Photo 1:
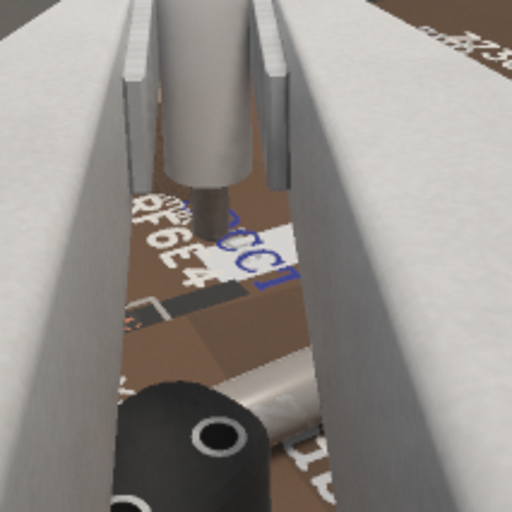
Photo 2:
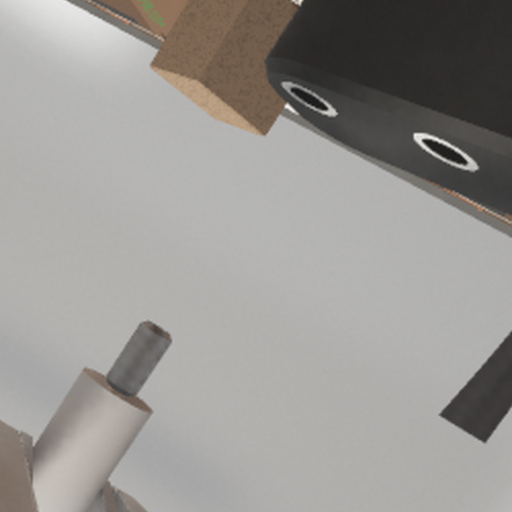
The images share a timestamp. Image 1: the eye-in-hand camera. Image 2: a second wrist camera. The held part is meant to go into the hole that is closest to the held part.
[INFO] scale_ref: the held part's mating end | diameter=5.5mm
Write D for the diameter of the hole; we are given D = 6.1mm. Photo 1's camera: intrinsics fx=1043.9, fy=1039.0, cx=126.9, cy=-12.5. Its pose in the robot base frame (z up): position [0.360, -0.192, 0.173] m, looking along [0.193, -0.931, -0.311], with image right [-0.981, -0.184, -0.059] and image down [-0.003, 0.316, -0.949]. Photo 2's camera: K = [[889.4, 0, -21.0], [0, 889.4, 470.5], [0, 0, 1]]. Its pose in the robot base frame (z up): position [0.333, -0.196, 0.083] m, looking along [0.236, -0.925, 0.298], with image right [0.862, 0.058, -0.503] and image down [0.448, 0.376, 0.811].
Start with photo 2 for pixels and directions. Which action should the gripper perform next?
It's lined up and straight, so slide it straight in.
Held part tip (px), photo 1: (211, 234)
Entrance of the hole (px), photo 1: (219, 436)
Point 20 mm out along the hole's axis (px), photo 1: (214, 327)
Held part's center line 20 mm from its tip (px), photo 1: (206, 108)
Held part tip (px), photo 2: (159, 327)
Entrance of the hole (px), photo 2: (309, 98)
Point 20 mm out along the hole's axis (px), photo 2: (222, 230)
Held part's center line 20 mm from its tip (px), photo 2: (86, 439)
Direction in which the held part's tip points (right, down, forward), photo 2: [0.50, -0.81, -0.30]
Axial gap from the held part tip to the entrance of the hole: 36.0 mm
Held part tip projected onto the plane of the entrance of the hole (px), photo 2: (309, 98)
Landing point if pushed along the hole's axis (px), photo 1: (218, 436)
